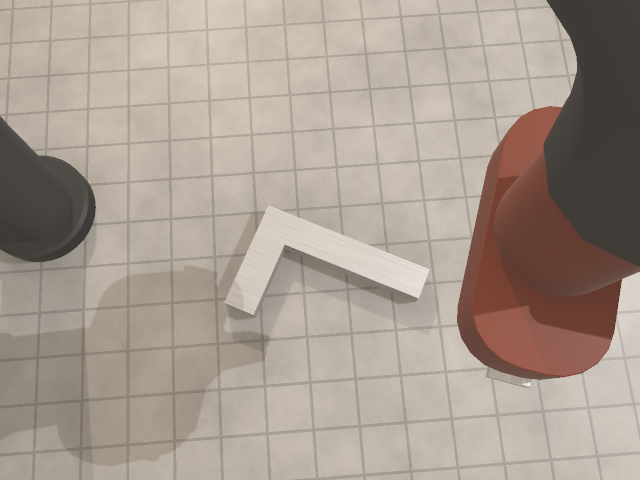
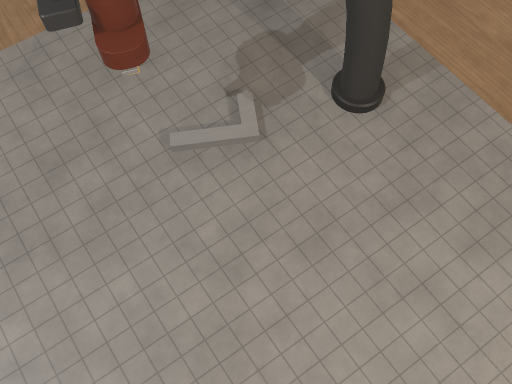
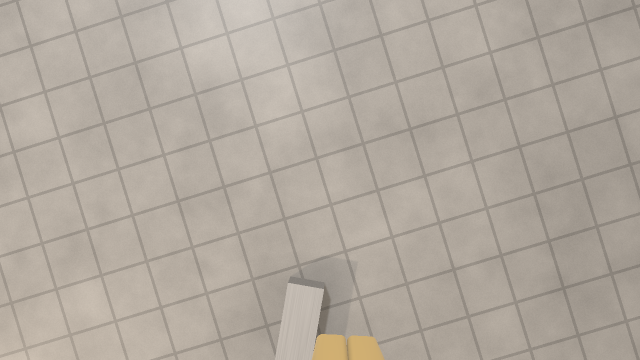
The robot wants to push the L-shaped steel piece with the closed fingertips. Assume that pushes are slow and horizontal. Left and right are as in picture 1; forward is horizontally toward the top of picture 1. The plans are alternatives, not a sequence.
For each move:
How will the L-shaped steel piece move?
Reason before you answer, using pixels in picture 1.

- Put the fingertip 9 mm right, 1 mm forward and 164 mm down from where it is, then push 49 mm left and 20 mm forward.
Center of mass: (315, 260)
Path: (452, 315) to (392, 290)
Looking along the push, its line passes 1 mm right of the center of mass.
That leaves almost no lever to turn it.
Answer: It slides along with almost no turn.

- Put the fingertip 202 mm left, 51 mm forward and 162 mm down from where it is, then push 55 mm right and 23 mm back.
Center of mass: (315, 260)
Path: (198, 255) to (263, 282)
Looking along the push, its line passes 34 mm right of the center of mass.
Pushing on the right turns it counterclockwise.
Answer: It slides, and turns counterclockwise by about 10° (seen from above).

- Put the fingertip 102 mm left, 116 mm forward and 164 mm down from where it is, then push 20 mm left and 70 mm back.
Center of mass: (315, 260)
Path: (317, 183) to (293, 261)
Looking along the push, its line passes 18 mm right of the center of mass.
Pushing on the right turns it counterclockwise.
Answer: It slides, and turns counterclockwise by about 25° (seen from above).

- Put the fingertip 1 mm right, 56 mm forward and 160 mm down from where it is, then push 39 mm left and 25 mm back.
Center of mass: (315, 260)
Path: (440, 249) to (395, 279)
Looking along the push, its line passes 49 mm left of the center of mass.
Pushing on the left turns it clockwise.
Answer: It slides, and turns clockwise by about 15° (seen from above).

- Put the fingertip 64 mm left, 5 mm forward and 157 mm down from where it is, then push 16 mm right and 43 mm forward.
Center of mass: (315, 260)
Path: (363, 309) to (382, 257)
Looking along the push, its line passes 51 mm right of the center of mass.
Pushing on the right turns it counterclockwise.
Answer: It slides, and turns counterclockwise by about 20° (seen from above).

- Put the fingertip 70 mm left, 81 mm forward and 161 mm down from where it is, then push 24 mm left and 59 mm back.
Center of mass: (315, 260)
Path: (355, 221) to (326, 289)
Looking along the push, its line passes 18 mm left of the center of mass.
Pushing on the left turns it clockwise.
Answer: It slides, and turns clockwise by about 30° (seen from above).
